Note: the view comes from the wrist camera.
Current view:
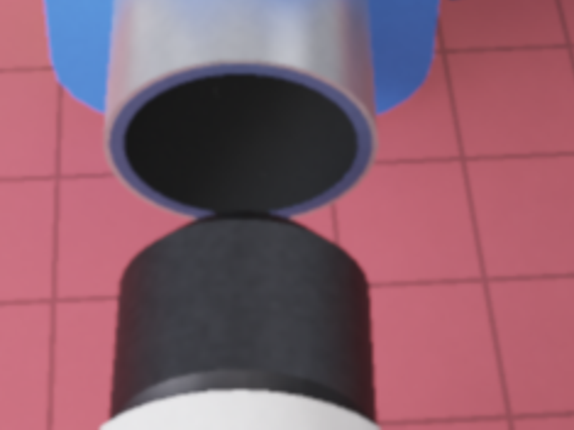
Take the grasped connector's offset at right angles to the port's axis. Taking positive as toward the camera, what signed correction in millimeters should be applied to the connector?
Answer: -1 mm

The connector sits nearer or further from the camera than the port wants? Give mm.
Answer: Nearer, 1 mm.

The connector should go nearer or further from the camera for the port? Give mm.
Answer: Further, 1 mm.

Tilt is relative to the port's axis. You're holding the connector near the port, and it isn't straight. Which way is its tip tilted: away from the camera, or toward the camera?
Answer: away

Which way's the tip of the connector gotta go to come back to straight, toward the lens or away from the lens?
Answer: Toward

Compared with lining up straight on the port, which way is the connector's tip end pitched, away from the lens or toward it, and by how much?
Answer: Away from the lens, 2°
